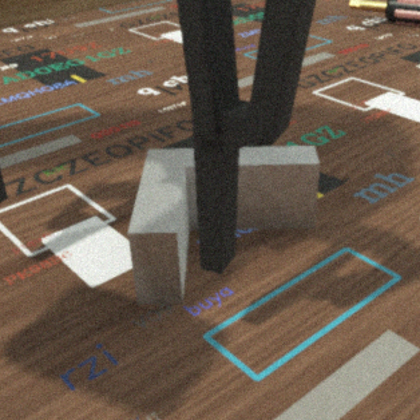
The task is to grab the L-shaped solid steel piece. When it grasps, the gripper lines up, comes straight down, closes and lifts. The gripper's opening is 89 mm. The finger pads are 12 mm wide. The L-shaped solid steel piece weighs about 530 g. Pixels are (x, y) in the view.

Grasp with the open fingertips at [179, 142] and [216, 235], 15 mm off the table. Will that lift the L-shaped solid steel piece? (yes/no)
yes
